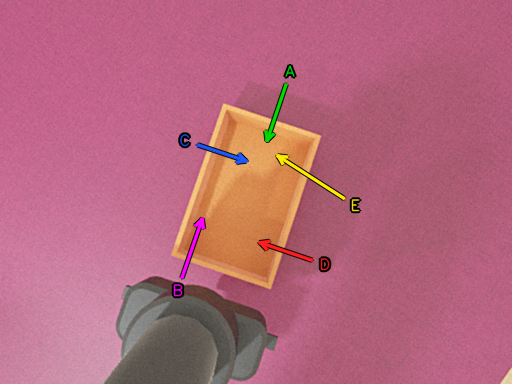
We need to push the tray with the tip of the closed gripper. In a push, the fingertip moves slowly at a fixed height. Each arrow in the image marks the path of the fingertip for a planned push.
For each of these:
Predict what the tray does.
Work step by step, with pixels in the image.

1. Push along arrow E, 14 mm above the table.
Center of mass: (247, 197)
Path: (343, 198) to (278, 156)
Looking along the push, its line passes 51 mm right of the center of mass.
Pushing on the right turns it counterclockwise.
Answer: It slides, and turns counterclockwise by about 25° (seen from above).
